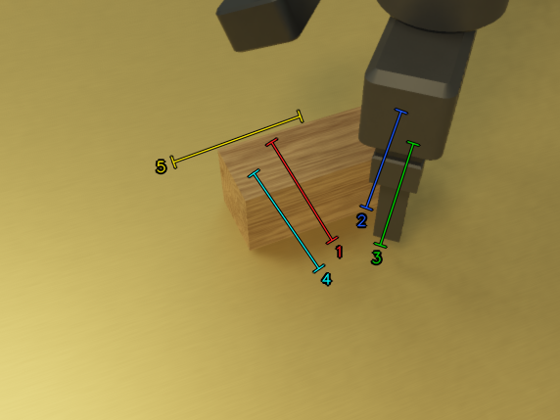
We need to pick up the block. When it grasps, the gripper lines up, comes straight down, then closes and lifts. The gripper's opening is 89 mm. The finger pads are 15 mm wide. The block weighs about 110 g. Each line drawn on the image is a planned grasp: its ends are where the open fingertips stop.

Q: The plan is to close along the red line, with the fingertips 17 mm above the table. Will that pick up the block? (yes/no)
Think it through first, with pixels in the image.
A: Open fingertips: (271, 142) and (332, 240)
Way in: clear.
The fingers overlap it by 27 mm from their tips.
Width at the pads: 43 mm
Once gripped, the pads press on it head-on.
Weight: about 110 g
Center of mass: (308, 176), 7 mm horizontally from the middle of where it's gripped
The pads can hold that.
Answer: yes
